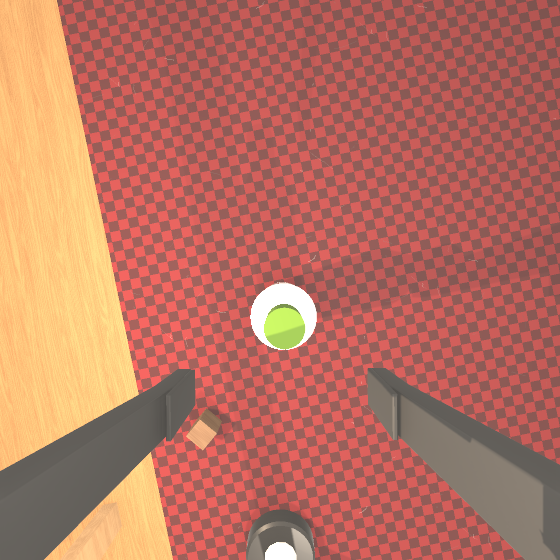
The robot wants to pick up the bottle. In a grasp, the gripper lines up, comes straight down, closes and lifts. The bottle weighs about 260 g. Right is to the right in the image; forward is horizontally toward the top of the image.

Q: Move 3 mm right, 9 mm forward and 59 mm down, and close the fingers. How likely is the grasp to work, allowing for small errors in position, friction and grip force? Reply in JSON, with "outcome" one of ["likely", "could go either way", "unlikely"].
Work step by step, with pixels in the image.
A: Open fingertips: (224, 344) and (346, 343)
Their height above the table: 141 mm
Way in: clear.
The fingers overlap it by 33 mm from their tips.
They meet a corner or a slope.
That's too steep for friction to hold.
Answer: {"outcome": "unlikely"}

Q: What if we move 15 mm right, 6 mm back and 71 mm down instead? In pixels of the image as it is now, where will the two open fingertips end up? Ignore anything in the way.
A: (240, 357) and (355, 356)

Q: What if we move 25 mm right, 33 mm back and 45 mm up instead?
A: (219, 521) and (470, 519)

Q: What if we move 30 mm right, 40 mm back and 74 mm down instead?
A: (259, 395) and (372, 395)

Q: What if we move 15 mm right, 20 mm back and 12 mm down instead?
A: (226, 411) and (385, 410)

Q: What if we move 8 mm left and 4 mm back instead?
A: (181, 394) and (353, 393)

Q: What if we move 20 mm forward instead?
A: (194, 352) and (366, 351)

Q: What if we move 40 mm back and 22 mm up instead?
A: (180, 489) and (383, 488)

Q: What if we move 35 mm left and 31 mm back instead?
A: (133, 441) and (305, 440)
